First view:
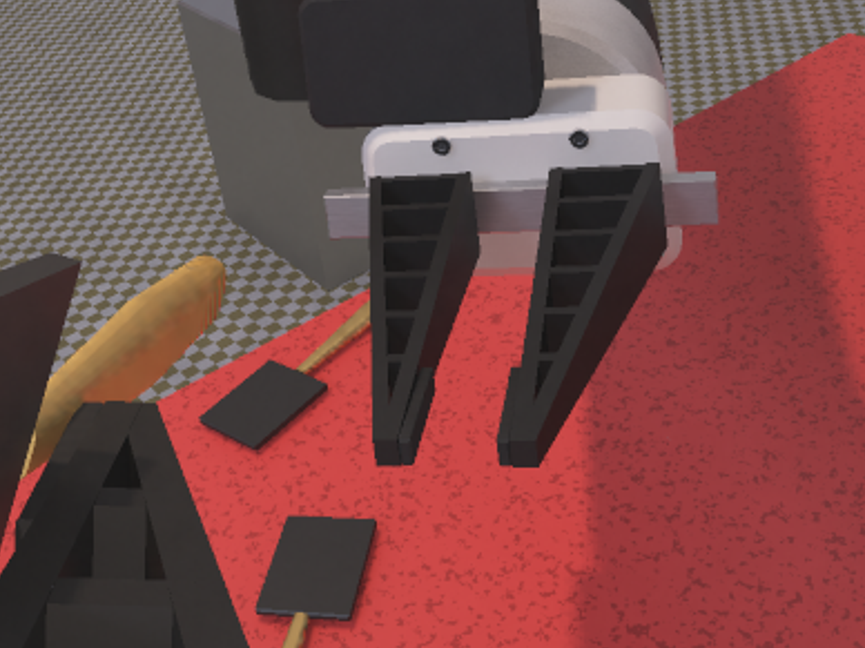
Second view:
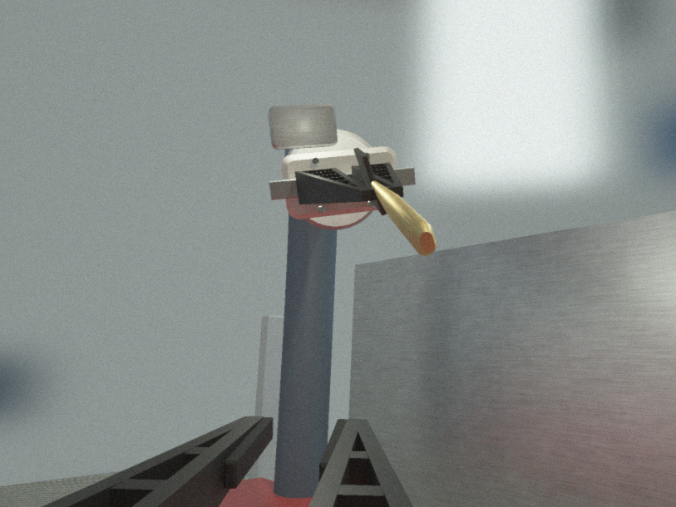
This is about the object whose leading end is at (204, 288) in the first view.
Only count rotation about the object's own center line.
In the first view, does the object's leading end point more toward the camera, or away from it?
Away

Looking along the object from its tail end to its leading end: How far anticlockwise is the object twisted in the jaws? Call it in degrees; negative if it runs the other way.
-14

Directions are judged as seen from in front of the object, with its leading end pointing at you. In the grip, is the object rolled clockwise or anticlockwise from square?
Anticlockwise
